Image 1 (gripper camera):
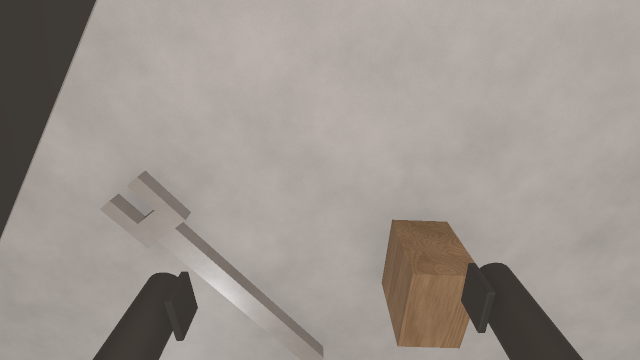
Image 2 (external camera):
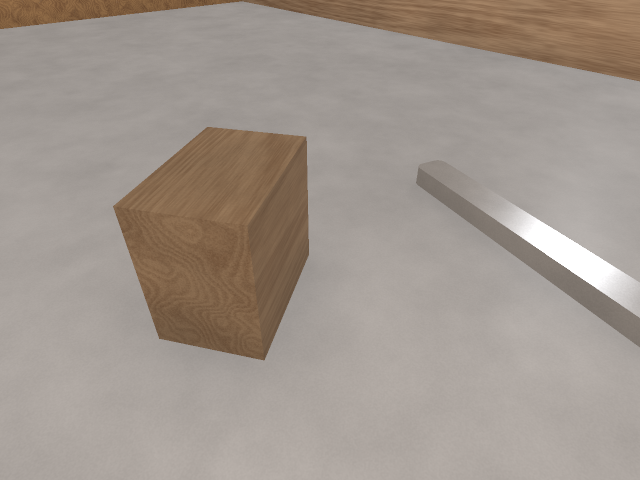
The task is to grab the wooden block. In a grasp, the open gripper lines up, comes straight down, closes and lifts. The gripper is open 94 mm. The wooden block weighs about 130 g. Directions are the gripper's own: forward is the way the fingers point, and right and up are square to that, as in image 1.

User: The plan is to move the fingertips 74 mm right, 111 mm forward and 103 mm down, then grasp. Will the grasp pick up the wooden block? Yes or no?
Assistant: Yes

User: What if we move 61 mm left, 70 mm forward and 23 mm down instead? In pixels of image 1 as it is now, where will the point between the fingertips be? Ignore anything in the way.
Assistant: (222, 231)

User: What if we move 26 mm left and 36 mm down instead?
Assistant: (264, 357)
